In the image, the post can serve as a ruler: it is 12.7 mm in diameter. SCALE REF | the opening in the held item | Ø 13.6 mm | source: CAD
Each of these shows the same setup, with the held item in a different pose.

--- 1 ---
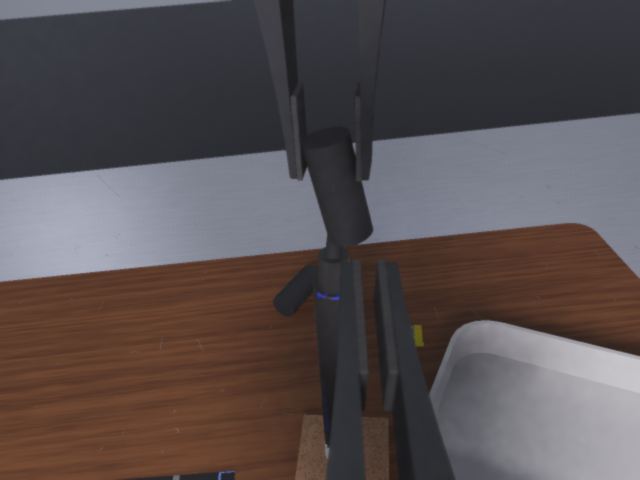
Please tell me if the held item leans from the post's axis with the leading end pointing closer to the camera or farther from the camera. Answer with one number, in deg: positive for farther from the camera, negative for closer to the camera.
-2
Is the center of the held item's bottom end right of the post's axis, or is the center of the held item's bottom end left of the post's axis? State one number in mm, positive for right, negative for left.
6
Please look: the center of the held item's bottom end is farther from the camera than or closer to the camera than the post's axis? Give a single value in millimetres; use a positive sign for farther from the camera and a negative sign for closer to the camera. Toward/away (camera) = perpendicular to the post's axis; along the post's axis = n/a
-5
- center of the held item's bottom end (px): (351, 234)
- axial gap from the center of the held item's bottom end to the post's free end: 3 mm

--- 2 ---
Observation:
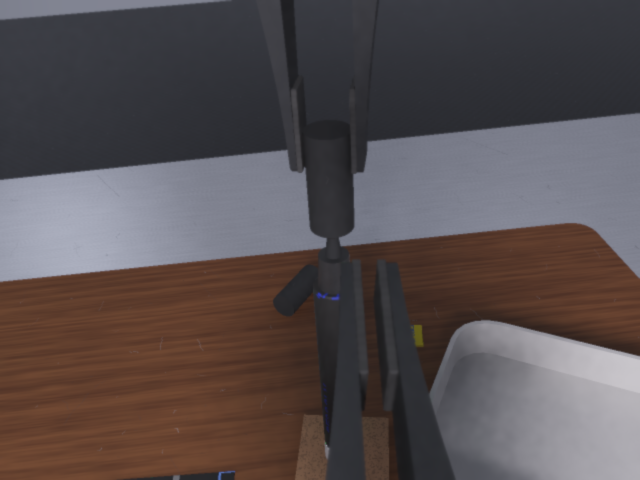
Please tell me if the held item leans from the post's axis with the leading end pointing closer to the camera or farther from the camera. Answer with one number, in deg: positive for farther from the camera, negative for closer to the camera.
0
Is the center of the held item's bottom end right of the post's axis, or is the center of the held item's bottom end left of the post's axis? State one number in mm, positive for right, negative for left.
0
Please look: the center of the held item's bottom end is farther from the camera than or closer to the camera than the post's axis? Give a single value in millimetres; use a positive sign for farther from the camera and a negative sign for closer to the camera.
0
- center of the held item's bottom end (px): (332, 226)
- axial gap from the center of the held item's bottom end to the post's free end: 3 mm

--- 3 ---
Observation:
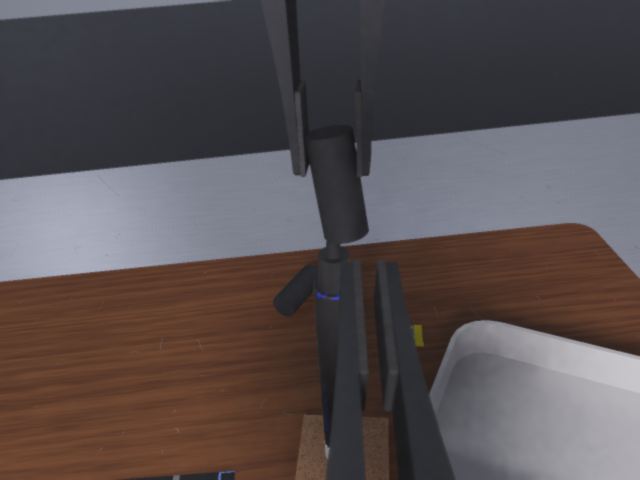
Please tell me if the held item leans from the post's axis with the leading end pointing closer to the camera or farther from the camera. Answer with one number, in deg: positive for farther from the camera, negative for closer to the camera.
-9
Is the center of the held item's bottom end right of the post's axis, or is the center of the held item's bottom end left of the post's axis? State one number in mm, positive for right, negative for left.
5
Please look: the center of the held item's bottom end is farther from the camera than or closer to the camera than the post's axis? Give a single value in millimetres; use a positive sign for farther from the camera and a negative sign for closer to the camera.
-4
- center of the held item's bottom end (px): (346, 233)
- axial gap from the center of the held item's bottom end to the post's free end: 2 mm

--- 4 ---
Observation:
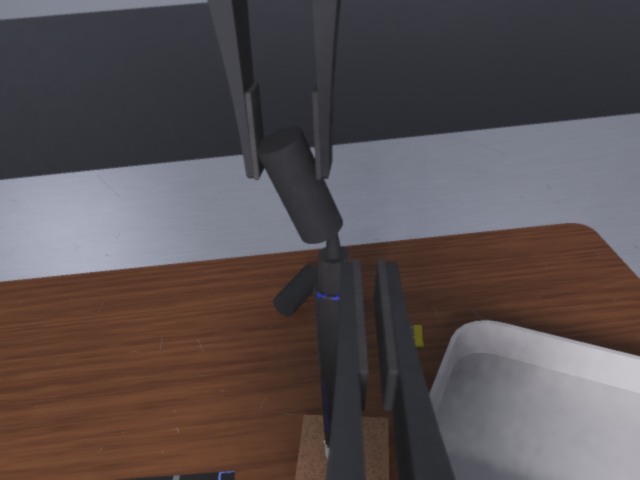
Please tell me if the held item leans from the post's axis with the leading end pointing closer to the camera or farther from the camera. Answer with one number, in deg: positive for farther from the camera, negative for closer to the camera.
0
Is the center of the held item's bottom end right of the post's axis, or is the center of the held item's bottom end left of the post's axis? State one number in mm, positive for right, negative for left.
-4
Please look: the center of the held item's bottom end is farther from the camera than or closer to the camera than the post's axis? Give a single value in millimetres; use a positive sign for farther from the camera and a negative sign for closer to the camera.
-4
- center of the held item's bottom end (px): (322, 229)
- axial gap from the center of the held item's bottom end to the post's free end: 4 mm

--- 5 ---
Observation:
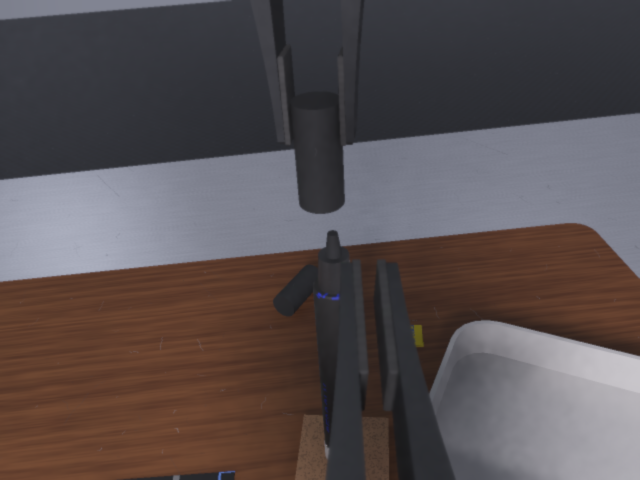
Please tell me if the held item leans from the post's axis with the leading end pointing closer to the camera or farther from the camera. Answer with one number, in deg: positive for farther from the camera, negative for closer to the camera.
0
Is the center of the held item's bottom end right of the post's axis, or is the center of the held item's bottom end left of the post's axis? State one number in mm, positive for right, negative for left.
-3
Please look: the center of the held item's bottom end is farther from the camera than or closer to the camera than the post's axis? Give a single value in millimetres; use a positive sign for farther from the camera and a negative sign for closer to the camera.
1
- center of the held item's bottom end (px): (322, 202)
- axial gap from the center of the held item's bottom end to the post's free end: 13 mm

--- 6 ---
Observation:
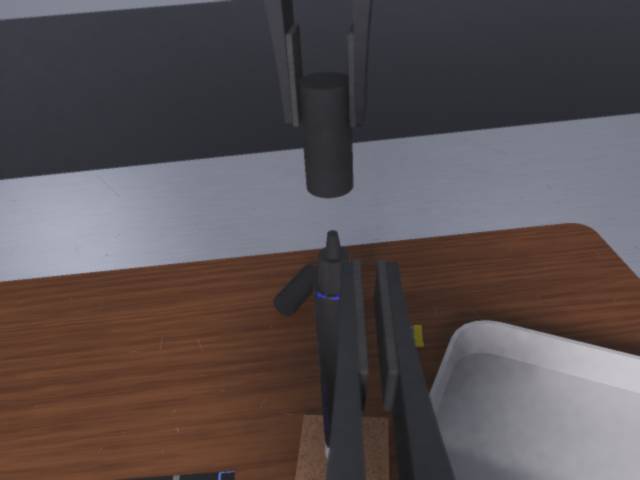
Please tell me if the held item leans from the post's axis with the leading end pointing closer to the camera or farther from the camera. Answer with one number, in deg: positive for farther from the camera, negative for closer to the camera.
0
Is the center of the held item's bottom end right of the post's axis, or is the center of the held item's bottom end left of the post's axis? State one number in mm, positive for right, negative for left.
0
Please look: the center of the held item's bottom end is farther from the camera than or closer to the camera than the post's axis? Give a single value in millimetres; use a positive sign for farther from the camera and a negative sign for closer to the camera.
0
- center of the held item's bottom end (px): (330, 186)
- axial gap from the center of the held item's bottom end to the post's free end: 19 mm

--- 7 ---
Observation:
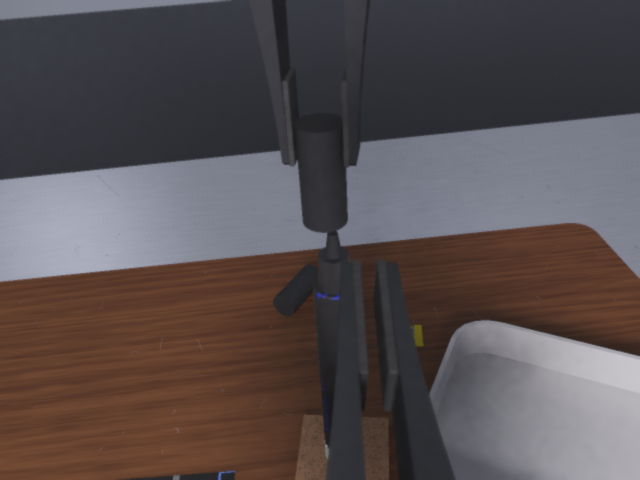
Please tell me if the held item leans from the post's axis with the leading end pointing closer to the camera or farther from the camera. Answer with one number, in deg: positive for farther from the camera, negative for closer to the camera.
0
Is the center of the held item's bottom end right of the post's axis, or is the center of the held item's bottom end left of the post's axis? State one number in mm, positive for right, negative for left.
-2
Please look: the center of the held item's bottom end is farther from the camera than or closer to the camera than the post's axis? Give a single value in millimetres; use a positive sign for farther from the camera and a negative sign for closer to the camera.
0
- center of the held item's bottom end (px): (325, 220)
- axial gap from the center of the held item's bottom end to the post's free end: 6 mm

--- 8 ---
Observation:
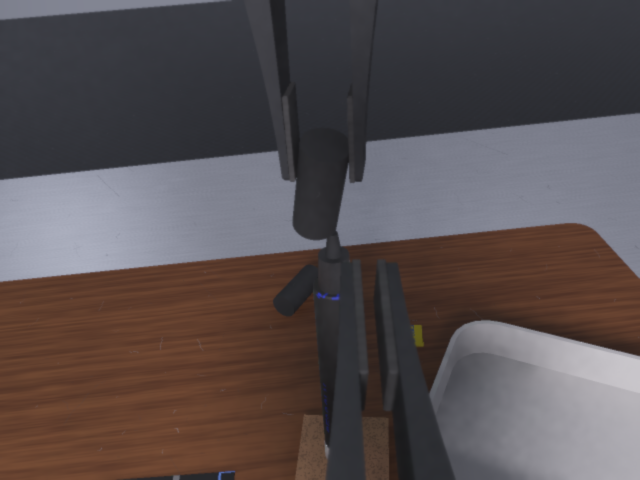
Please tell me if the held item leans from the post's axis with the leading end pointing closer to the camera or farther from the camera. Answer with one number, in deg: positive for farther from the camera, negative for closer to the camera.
16
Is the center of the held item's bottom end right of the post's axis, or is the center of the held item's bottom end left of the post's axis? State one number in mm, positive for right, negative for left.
-6
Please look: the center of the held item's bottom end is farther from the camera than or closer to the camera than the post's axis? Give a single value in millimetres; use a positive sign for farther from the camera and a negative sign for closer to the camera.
1
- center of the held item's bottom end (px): (314, 223)
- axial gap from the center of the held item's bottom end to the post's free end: 4 mm
